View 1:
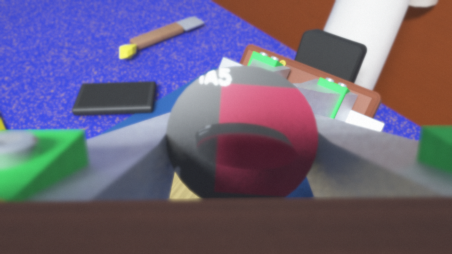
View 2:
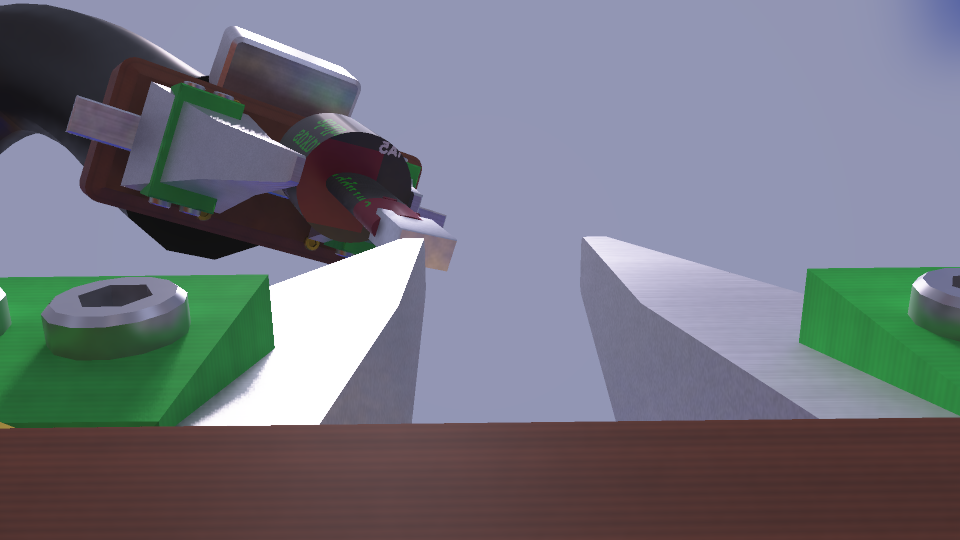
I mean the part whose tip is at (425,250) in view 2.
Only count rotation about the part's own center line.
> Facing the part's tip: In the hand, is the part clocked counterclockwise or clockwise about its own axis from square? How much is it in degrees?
5° counterclockwise

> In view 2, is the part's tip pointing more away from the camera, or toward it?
Toward

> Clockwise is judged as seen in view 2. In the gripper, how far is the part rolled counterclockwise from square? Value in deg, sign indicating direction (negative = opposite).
5

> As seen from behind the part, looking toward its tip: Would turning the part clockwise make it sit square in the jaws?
No

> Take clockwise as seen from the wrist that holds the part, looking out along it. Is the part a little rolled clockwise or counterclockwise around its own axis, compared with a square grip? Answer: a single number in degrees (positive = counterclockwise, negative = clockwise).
-5
